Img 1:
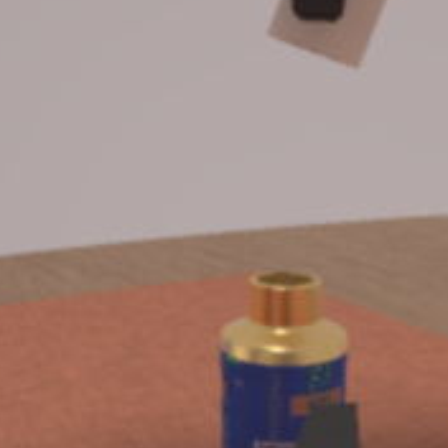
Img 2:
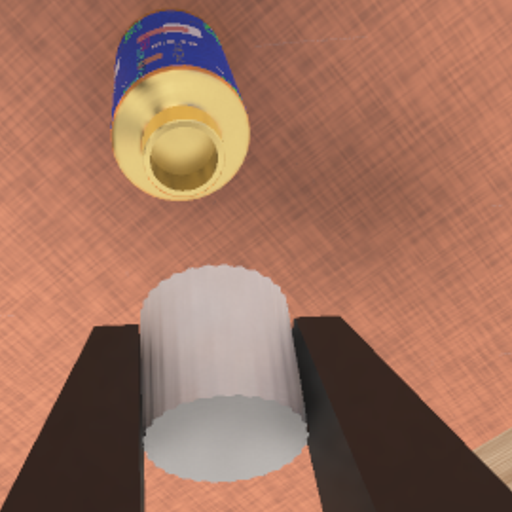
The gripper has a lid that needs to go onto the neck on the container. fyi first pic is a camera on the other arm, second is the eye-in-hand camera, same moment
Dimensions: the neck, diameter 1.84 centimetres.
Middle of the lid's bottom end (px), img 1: [312, 51]
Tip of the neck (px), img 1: [285, 279]
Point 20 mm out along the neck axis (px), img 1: [287, 201]
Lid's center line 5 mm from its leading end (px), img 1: [320, 32]
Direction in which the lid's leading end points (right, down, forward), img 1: [-0.36, 0.88, 0.30]
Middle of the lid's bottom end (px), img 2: [213, 314]
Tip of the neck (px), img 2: [184, 159]
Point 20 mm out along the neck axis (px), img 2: [189, 195]
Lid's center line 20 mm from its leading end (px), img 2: [223, 419]
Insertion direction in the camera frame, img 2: [-0.02, -0.47, 0.88]
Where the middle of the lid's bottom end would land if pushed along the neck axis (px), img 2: [191, 180]
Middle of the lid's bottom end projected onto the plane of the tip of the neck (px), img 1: [305, 278]
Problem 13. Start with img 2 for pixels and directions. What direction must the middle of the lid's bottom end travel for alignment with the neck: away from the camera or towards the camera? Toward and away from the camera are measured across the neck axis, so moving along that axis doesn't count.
Towards
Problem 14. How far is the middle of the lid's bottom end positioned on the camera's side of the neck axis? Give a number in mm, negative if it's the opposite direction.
-5
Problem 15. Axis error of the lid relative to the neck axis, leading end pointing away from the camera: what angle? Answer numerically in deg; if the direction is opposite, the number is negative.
-19
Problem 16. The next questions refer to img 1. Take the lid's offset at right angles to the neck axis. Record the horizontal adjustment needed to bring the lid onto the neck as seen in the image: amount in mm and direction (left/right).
5 mm left
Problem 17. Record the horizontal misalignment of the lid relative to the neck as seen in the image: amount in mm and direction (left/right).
5 mm right
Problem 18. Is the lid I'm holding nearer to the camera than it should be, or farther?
It's farther than it should be.
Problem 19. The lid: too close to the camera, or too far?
Too far
